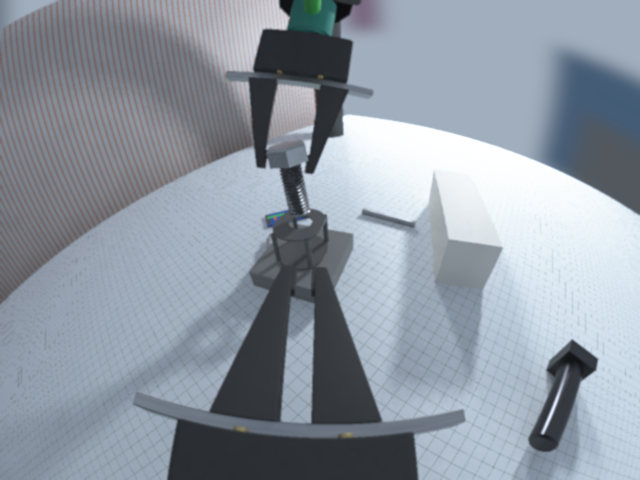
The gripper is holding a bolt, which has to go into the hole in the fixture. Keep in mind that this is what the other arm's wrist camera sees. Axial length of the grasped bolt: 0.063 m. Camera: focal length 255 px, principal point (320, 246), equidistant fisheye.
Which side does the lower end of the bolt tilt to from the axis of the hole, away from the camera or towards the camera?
towards

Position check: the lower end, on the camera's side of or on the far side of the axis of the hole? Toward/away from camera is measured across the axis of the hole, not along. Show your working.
Lower end at (299, 212), hole at (300, 221)
Gap along the axis ≈ 7.9 mm
Pushed straight in, it lands at (300, 219)
Its miss has a component of 2.3 px away from the camera
Scale that way ≈ 0.6 px/mm
Offset = 2.3 / 0.6 = 3.8 mm
Answer: far side

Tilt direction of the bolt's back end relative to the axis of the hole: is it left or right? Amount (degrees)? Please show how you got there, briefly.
Lower end at (299, 212)
50 mm back along its center line: (288, 159)
If it were straight, that would be at (292, 160)
The difference has a component of 4.2 px left
At about 1.22 px/mm, that's 4.2 / 1.22 = 3.4 mm
Its back end leans asin(3.4 / 50) = 4° that way, so its lower end points right
Answer: 4° left
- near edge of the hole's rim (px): (301, 228)
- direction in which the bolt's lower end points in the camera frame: [0.16, 0.82, 0.56]
